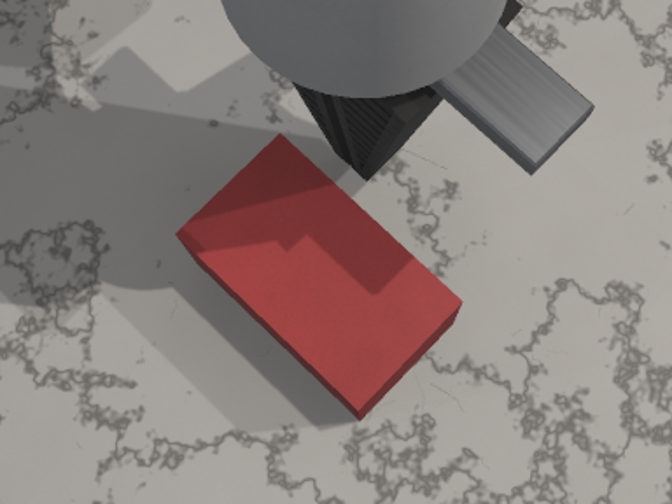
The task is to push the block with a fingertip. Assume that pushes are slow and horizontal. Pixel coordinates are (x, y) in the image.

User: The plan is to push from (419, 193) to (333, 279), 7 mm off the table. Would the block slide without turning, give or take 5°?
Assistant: Yes.
